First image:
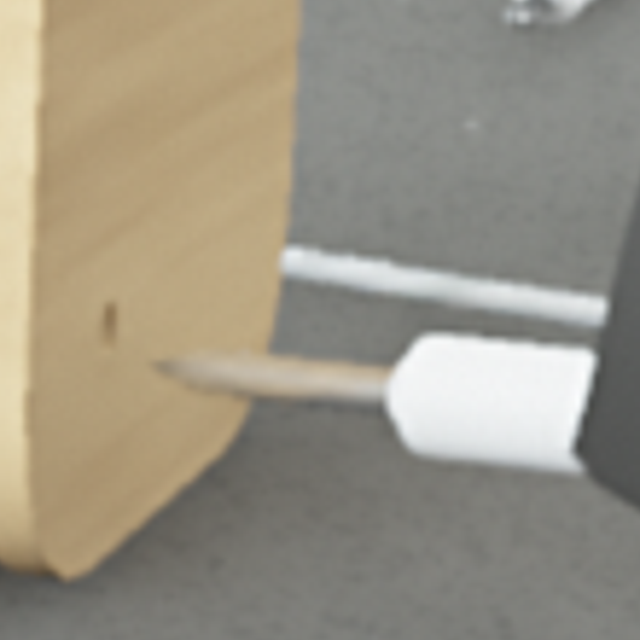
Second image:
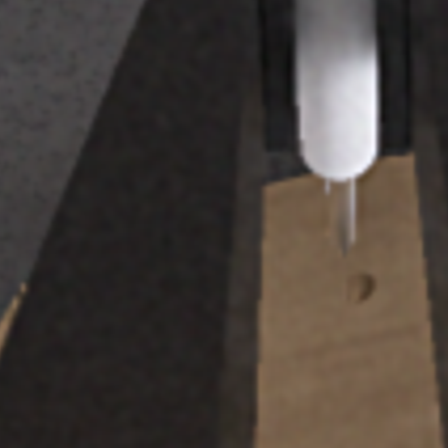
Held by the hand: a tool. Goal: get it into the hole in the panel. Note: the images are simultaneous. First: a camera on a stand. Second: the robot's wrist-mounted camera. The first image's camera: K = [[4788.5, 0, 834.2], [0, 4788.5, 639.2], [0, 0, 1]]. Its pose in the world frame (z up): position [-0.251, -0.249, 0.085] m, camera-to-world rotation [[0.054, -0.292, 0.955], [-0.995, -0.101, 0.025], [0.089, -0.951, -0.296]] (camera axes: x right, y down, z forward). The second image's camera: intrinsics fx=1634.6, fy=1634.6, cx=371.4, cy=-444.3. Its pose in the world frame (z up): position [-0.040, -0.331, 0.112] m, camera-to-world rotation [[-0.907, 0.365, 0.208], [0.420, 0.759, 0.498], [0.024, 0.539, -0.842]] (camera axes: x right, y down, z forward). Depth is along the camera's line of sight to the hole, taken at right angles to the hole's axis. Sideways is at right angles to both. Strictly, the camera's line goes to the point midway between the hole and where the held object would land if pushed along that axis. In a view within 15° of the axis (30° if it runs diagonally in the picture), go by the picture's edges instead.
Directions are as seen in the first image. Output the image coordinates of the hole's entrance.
(109, 327)
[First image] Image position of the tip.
(148, 364)
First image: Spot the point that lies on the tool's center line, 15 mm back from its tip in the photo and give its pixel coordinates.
(362, 389)
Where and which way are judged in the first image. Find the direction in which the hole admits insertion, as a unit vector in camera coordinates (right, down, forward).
[-0.98, -0.13, 0.12]
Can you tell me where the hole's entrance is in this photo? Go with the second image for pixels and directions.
(359, 287)
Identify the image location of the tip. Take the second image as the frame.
(342, 256)
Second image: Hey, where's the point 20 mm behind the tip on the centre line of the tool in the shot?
(338, 142)
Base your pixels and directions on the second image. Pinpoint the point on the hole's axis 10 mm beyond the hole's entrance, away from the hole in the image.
(324, 228)
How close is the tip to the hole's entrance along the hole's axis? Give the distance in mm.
2.2 mm
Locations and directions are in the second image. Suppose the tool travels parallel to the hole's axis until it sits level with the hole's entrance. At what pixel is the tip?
(350, 269)
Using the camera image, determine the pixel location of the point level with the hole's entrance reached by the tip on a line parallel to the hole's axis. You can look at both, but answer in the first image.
(111, 360)
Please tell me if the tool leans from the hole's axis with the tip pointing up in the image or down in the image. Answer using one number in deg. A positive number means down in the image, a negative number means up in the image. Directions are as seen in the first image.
1
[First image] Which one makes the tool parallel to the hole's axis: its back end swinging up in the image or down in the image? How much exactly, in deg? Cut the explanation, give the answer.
1° down
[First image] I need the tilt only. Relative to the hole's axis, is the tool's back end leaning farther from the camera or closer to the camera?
Closer
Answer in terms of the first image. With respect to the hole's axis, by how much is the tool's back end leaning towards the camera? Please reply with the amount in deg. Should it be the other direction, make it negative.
19
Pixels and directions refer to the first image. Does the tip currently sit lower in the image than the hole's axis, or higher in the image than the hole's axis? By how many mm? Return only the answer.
1.9 mm lower
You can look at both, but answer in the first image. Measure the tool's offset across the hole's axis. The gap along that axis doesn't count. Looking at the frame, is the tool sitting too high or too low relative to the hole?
Too low
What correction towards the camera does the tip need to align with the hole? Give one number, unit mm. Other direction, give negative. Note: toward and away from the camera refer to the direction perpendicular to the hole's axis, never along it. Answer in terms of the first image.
1.4
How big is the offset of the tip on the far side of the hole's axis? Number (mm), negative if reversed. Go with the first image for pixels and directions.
1.4
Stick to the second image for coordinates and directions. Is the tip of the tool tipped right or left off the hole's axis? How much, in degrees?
14° left
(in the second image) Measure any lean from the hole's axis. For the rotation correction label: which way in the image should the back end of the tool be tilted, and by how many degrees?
Left, 14°
